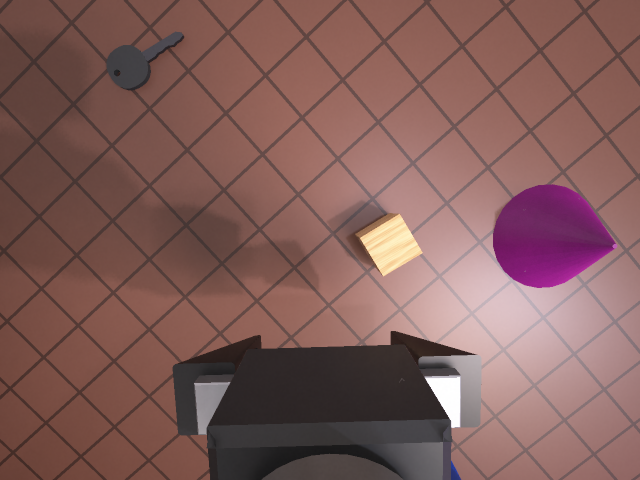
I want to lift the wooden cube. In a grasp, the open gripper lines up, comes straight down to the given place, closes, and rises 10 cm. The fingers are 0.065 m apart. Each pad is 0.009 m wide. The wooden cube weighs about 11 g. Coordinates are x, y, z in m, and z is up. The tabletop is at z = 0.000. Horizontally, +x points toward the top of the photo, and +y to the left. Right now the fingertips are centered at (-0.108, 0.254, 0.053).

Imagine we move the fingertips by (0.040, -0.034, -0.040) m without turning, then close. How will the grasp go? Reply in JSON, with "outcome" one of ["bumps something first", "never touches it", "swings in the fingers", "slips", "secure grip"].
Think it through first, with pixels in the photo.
Open fingertips: (327, 253) and (432, 250)
Their height above the table: 0.013 m
Way in: clear.
The fingers overlap it by 0.013 m from their tips.
Width at the pads: 0.032 m
Once gripped, the pads press on it about 10° from head-on.
Weight: about 11 g
Center of mass: (386, 242), 0.006 m horizontally from the middle of where it's gripped
The pads can hold that.
Answer: {"outcome": "secure grip"}
